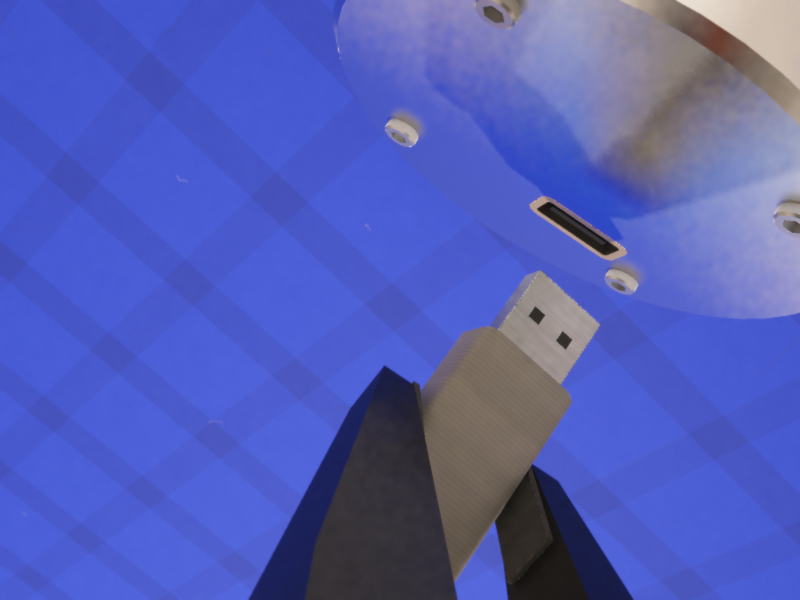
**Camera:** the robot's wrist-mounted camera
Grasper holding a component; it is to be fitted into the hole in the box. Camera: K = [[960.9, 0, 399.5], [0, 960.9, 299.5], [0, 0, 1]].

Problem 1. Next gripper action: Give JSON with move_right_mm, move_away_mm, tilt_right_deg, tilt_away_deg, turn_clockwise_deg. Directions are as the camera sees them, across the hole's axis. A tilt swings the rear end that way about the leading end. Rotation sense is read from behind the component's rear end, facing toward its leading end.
{"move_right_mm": -3.2, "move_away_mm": 0.6, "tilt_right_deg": 5, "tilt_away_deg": 7, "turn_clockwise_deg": -6}
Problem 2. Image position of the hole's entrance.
(577, 229)
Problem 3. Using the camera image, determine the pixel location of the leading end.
(563, 299)
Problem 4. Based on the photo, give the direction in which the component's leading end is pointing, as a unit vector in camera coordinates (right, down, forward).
[0.57, -0.75, 0.34]
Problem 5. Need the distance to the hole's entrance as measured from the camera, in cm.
14.3 cm
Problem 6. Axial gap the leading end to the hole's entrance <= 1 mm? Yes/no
no
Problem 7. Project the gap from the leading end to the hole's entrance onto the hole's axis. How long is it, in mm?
10.7 mm
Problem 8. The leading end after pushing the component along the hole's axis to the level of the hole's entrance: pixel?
(597, 238)
